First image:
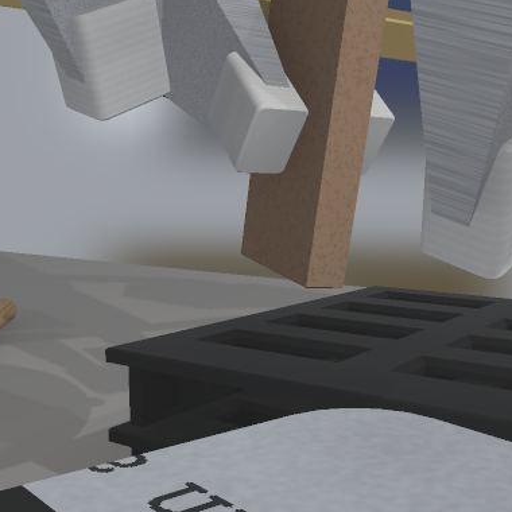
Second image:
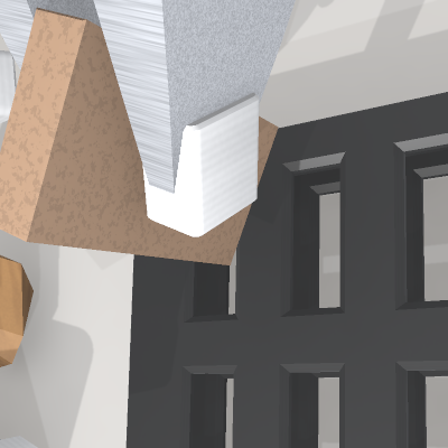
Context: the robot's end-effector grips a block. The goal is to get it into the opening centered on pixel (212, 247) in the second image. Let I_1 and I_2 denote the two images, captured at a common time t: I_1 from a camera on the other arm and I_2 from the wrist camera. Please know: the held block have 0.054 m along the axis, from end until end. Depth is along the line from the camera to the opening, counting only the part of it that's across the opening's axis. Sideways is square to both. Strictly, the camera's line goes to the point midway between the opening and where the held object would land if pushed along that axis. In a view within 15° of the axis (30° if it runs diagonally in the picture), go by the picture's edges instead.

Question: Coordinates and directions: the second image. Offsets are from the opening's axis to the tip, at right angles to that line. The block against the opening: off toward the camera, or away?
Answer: toward the camera
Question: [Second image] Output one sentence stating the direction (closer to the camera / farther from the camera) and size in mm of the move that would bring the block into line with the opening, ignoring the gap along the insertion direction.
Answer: Move it 6.6 mm farther from the camera.
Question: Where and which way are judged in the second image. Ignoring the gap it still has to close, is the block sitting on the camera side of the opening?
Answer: Yes
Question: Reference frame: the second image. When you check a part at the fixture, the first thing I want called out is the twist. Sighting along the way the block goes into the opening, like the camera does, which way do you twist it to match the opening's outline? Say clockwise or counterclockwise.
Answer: counterclockwise
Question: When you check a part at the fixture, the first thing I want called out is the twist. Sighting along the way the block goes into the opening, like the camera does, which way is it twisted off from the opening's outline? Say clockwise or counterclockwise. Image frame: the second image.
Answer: clockwise
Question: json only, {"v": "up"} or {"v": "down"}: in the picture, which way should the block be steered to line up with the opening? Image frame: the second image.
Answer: {"v": "down"}
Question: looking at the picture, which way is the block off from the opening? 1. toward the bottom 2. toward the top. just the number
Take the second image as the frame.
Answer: 2
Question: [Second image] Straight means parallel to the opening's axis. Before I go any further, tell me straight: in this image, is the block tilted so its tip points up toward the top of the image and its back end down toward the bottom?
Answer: Yes
